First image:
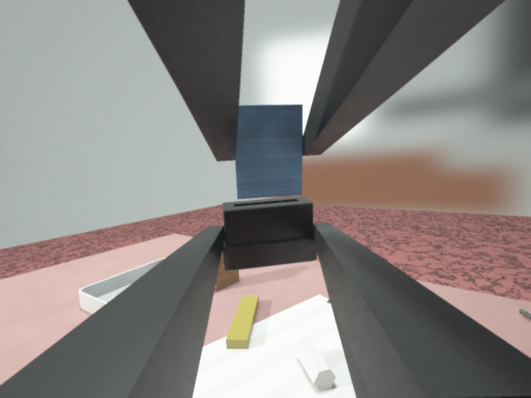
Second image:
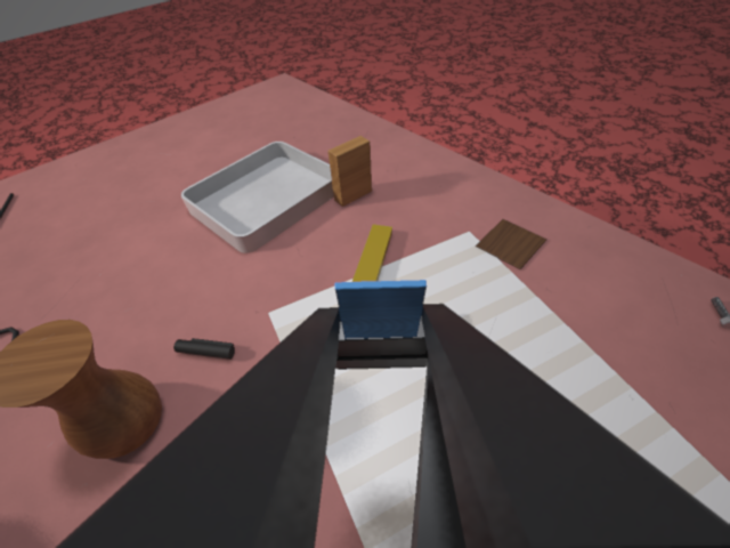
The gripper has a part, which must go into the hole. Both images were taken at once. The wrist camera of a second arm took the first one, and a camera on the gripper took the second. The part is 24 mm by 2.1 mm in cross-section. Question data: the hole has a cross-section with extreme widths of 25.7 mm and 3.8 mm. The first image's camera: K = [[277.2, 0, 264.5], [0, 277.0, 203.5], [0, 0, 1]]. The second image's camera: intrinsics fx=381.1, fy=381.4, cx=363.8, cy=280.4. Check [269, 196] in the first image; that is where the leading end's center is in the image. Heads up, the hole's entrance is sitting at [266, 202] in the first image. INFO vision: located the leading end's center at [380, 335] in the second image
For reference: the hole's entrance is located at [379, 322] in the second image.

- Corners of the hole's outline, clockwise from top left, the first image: [233, 204], [296, 198], [299, 201], [234, 206]
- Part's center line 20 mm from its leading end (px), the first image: [268, 141]
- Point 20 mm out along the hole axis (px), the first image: [264, 151]
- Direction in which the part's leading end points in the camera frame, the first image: [0.03, 0.96, 0.28]
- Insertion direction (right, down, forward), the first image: [0.05, 0.96, 0.26]
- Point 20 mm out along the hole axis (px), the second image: [378, 292]
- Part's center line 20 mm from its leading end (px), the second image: [380, 306]
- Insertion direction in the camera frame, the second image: [0.05, 0.56, 0.83]
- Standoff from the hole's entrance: 4.0 mm
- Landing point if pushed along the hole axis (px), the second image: [380, 340]
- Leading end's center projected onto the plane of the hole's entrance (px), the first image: [270, 207]

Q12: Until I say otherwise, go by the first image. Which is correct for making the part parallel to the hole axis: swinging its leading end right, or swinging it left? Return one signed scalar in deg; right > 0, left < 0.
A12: 1

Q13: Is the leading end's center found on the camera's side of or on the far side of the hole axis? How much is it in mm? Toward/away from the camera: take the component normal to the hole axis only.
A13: 6.6 mm to the camera's side

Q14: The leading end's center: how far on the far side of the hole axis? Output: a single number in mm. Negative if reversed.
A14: -6.6

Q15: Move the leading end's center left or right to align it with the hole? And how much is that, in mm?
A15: 1.3 mm left

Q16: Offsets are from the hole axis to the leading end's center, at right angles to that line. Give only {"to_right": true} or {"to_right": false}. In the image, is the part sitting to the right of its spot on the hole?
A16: {"to_right": true}
